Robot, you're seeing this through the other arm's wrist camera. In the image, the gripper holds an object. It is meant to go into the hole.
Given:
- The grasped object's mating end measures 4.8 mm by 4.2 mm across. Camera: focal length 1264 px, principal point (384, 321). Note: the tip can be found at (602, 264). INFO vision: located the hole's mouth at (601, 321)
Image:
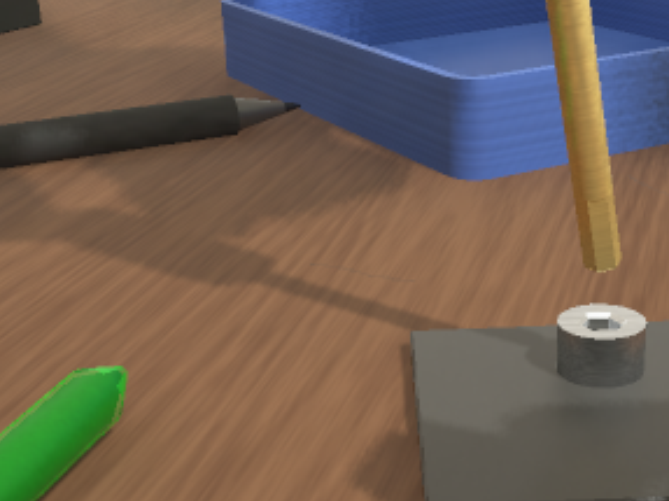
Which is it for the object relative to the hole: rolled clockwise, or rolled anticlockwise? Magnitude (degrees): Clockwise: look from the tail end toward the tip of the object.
Can't tell exactly from this view: somewhere between 9° clockwise and 19° anticlockwise. I'd look again from closer, or from another side.
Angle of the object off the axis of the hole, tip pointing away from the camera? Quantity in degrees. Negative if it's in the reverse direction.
7
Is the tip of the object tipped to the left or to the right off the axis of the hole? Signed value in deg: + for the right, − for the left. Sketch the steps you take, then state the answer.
Tip at (602, 264)
30 mm back along its center line: (571, 33)
If it were straight, that would be at (611, 22)
The difference has a component of 38.5 px to the left
At about 8.8 px/mm, that's 38.5 / 8.8 = 4.4 mm
Its tail end leans asin(4.4 / 30) = 8° that way, so its tip points to the right
=> 8
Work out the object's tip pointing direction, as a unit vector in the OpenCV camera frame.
[0.20, 0.86, 0.47]
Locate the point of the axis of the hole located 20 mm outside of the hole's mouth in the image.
(606, 169)
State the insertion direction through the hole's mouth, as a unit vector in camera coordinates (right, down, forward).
[0.04, 0.92, 0.39]
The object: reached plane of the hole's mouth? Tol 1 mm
no
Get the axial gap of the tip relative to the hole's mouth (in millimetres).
7.6 mm
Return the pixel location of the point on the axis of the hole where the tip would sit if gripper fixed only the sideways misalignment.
(603, 265)
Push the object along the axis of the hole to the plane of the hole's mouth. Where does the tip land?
(600, 320)
